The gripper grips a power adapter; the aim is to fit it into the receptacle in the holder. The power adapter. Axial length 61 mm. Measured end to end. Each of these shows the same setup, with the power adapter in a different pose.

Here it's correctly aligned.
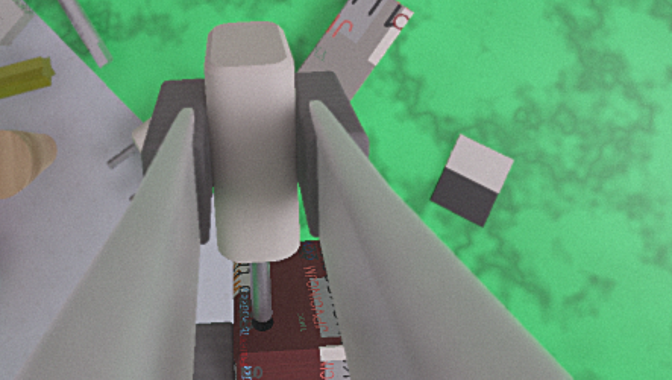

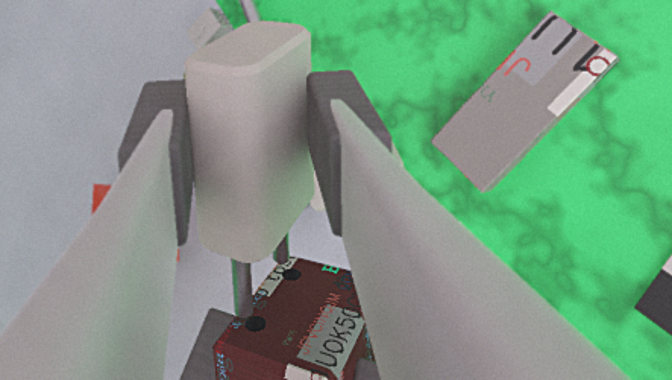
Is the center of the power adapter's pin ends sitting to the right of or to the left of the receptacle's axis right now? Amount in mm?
left, 2.3 mm
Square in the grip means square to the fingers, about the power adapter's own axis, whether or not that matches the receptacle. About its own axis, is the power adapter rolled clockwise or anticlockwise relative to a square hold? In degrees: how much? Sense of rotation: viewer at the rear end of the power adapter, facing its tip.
clockwise, 31.3°
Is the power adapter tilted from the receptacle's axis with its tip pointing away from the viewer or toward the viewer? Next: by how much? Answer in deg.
away, 6.4°
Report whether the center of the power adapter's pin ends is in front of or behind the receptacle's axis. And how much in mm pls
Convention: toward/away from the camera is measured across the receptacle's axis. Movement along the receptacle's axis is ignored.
behind, 0.4 mm

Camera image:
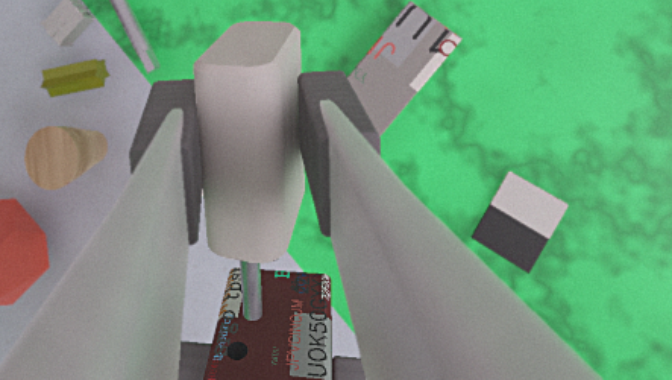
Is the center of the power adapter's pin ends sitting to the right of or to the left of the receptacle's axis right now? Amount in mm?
right, 5.2 mm
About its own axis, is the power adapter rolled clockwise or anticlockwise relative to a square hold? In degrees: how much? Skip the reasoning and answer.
clockwise, 17.4°
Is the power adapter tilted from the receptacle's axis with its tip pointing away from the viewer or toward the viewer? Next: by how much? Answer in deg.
0.0°
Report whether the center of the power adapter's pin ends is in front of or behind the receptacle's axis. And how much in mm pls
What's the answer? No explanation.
in front, 0.8 mm

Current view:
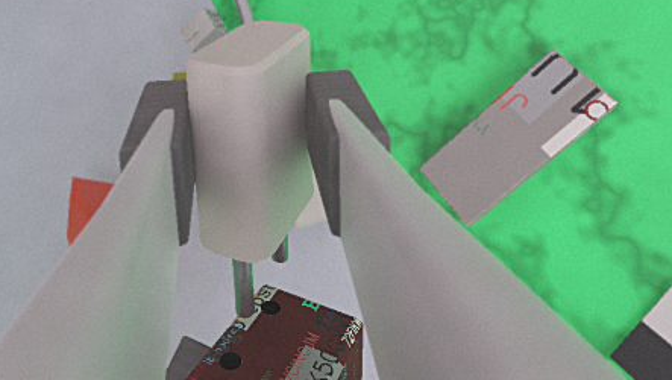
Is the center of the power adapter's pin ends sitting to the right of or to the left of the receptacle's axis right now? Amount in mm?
right, 2.9 mm
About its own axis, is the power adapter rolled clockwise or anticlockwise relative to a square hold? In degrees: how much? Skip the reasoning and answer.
clockwise, 29.5°
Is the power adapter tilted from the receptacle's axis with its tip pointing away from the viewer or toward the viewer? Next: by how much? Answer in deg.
away, 5.4°
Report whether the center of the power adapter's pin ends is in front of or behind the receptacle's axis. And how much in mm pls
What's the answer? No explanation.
behind, 5.5 mm

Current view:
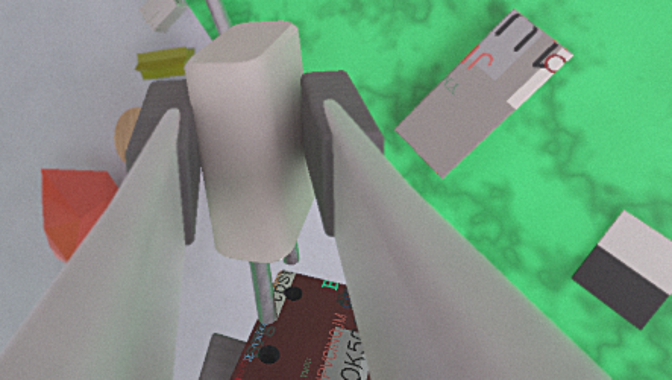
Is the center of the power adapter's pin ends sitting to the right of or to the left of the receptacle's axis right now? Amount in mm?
0.0 mm
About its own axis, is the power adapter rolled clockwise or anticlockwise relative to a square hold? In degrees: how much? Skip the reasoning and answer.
clockwise, 22.2°
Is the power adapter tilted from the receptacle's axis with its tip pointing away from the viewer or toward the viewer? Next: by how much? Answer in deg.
toward, 2.3°
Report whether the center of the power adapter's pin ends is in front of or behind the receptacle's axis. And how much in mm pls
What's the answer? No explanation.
0.0 mm

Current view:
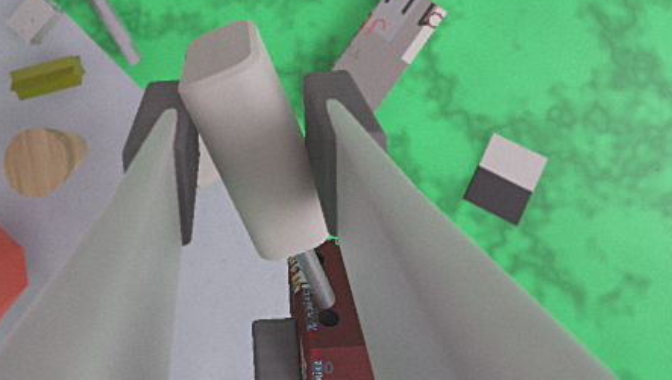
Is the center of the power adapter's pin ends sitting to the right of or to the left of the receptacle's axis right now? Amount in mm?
left, 0.2 mm
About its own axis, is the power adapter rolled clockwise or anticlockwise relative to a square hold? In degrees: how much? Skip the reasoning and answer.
anticlockwise, 0.1°
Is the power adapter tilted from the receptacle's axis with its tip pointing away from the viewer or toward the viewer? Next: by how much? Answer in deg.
away, 3.4°
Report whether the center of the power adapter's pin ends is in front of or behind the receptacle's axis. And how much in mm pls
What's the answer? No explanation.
0.0 mm
